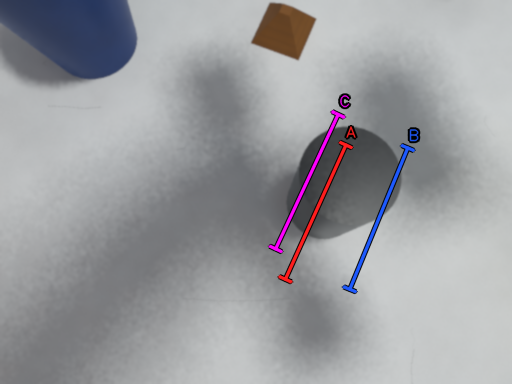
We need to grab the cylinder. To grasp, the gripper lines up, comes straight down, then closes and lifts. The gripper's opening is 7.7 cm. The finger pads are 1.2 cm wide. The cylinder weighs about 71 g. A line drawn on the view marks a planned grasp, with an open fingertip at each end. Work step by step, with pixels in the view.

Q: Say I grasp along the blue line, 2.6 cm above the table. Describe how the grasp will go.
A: Open fingertips: [349, 289] and [407, 147]
Way in: clear.
The fingers overlap it by 3.5 cm from their tips.
They meet a corner or a slope.
That's too steep for friction to hold.
Answer: It slips out as the fingers close.
